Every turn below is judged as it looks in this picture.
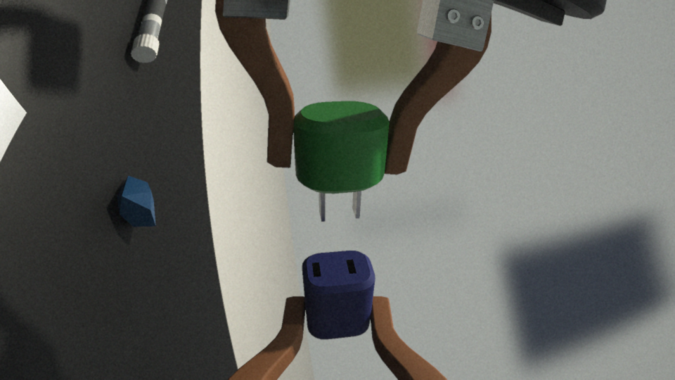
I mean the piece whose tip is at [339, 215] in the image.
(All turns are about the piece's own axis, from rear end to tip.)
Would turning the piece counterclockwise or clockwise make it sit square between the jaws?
Clockwise
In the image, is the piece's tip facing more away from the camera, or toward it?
Away
